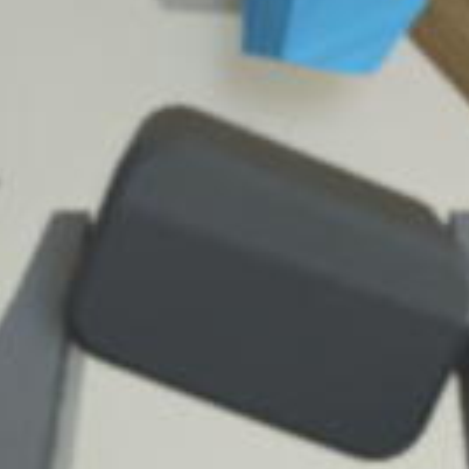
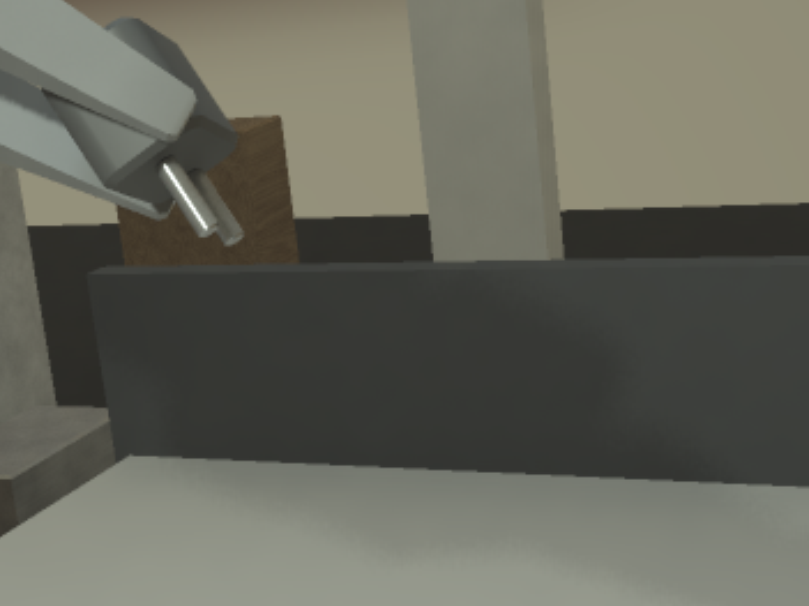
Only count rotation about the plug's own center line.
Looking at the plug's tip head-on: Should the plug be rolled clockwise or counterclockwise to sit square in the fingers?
clockwise

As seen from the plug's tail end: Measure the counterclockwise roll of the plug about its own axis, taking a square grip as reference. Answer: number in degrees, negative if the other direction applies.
-23

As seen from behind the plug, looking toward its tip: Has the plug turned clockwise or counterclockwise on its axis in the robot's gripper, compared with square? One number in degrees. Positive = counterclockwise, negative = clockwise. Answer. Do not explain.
-23

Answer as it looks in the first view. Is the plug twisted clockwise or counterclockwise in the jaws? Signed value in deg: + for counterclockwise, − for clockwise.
-23
